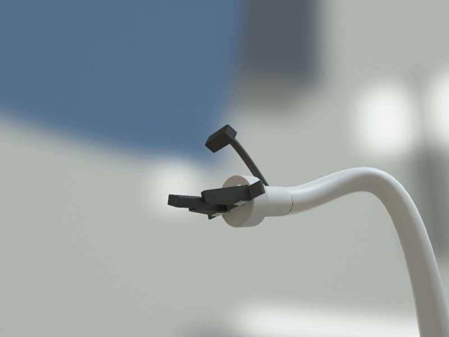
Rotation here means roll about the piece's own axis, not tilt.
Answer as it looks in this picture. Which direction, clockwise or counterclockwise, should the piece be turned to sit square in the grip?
Counterclockwise
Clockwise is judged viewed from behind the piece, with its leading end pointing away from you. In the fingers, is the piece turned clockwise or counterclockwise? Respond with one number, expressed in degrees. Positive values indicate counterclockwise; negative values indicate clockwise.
27
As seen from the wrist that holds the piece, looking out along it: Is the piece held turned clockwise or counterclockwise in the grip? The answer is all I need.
Counterclockwise
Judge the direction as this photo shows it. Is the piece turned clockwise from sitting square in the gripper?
Yes
